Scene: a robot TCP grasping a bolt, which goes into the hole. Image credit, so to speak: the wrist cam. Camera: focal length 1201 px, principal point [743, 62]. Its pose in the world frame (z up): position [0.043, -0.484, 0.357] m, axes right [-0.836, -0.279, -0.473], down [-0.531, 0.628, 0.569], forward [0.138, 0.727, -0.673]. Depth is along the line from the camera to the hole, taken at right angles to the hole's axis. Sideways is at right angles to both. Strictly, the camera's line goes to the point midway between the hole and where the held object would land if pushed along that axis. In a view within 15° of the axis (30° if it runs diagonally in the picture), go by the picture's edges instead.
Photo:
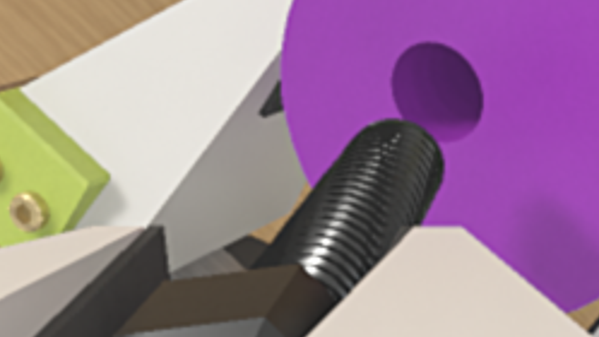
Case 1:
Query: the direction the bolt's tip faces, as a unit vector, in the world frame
[0.32, 0.53, -0.78]

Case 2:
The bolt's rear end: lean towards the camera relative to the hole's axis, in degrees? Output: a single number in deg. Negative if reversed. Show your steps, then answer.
Tip at [396, 163]
30 mm back along its center line: [303, 309]
If it were straight, that would be at [166, 297]
The difference has a component of 89.4 px towards the camera
At about 9.67 px/mm, that's 89.4 / 9.67 = 9.2 mm
Its rear end leans asin(9.2 / 30) = 18° that way, so its tip points away from the camera
Answer: 18

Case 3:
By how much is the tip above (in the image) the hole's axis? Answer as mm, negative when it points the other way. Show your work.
Tip at [396, 163], hole at [436, 92]
Gap along the axis ≈ 11.3 mm
Pushed straight in, it lands at [457, 127]
Its miss has a component of 40.4 px down in the image
Scale that way ≈ 9.4 px/mm
Offset = 40.4 / 9.4 = 4.3 mm
Answer: -4.3

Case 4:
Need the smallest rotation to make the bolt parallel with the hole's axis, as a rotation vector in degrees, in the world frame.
[-10, 17, 8]

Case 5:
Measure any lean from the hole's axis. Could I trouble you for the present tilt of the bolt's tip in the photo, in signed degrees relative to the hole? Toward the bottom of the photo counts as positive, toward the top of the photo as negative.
-11°

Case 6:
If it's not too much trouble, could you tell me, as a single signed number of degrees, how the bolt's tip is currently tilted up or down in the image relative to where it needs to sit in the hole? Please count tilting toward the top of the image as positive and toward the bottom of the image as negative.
+11°

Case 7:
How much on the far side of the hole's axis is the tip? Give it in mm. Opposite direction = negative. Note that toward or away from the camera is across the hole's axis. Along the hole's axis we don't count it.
-0.1

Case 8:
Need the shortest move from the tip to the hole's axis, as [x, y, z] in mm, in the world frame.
[3.7, -2.0, -0.9]

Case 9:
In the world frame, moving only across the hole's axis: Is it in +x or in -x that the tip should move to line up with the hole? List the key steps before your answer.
Move down in the image ≈ -4.3 mm, along [-0.85, 0.47, 0.21]
Move away from the camera ≈ 0.1 mm, along [0.52, 0.78, 0.35]
x: -4.3 × -0.85 + 0.1 × 0.52 = 3.7 mm
Answer: +x
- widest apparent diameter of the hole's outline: 106 px
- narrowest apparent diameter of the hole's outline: 86 px
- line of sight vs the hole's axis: 37 degrees
